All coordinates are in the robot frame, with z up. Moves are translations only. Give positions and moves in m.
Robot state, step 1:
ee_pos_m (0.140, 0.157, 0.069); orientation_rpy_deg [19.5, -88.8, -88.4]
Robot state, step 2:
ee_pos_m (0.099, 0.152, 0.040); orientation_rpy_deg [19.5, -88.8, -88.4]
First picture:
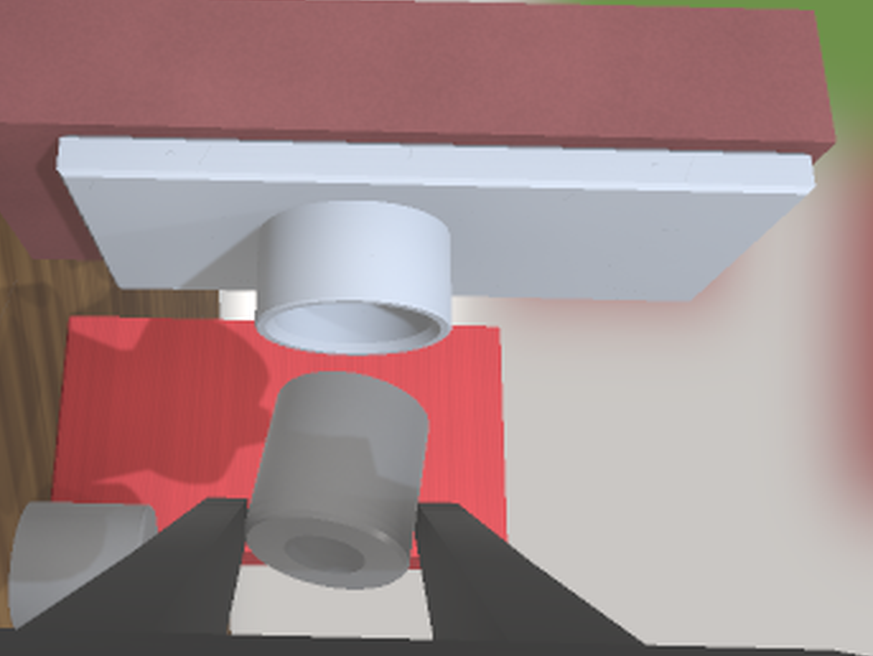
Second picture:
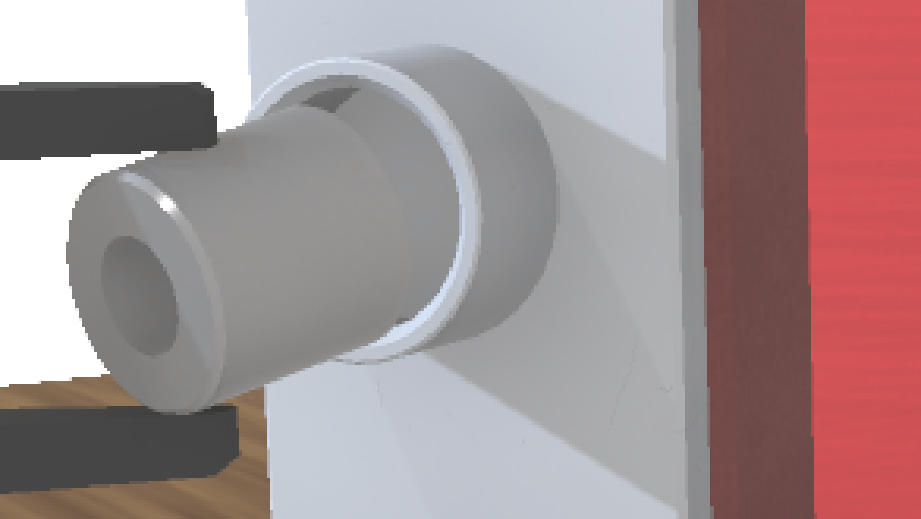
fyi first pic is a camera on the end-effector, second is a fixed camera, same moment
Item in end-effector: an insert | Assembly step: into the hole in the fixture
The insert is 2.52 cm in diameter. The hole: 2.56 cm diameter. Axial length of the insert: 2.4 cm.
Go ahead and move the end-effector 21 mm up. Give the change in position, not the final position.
(0.000, 0.000, 0.021)

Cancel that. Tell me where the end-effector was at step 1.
(0.140, 0.157, 0.069)
